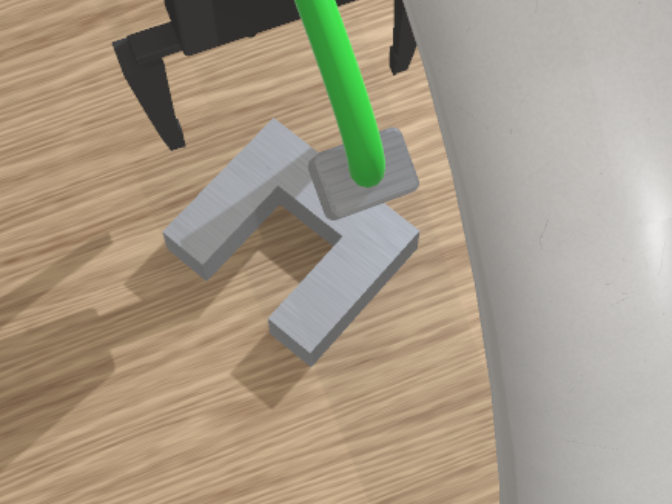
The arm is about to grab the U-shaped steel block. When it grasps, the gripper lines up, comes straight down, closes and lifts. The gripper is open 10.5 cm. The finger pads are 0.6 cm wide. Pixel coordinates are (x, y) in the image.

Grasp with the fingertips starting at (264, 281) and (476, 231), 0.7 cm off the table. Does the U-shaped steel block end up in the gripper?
Yes
